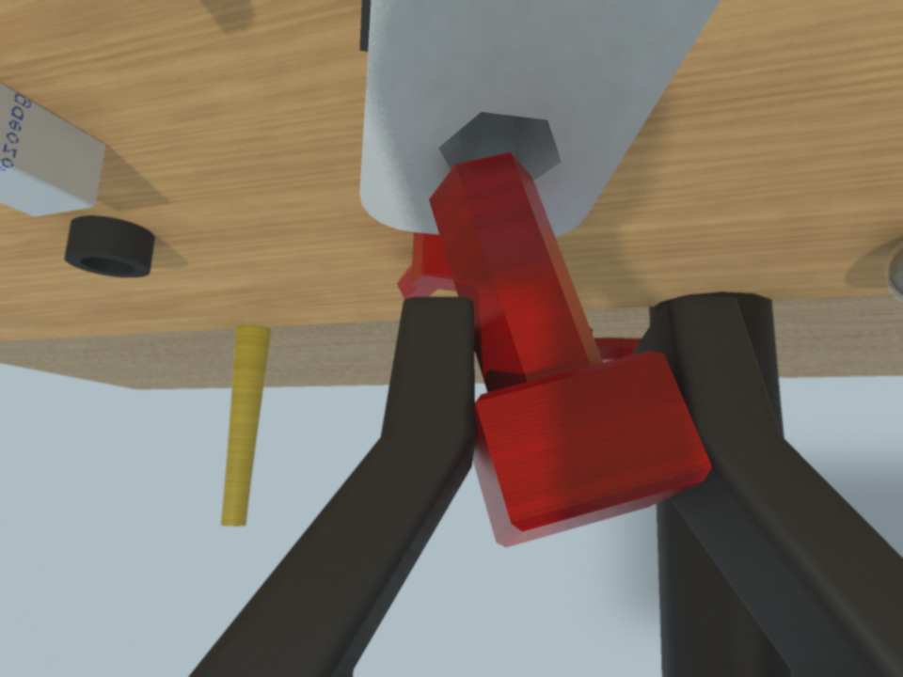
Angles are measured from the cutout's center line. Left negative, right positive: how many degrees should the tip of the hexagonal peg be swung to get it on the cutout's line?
15°
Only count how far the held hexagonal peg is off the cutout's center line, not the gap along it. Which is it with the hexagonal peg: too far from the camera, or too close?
Too far from the camera, 4.3 mm.
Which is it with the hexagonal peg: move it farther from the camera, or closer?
Move it closer to the camera, 4.3 mm.
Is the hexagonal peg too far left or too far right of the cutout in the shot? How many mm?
Left, 3.0 mm
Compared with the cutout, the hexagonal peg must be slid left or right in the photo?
Right
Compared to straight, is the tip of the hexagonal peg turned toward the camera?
Yes
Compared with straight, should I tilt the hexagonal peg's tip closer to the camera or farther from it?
Farther from the camera.
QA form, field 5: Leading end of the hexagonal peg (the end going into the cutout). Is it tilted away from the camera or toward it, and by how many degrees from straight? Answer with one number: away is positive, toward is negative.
-3°
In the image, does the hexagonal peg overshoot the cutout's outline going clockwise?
No.
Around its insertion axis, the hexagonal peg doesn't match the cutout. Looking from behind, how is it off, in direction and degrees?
Counter-clockwise by 10°
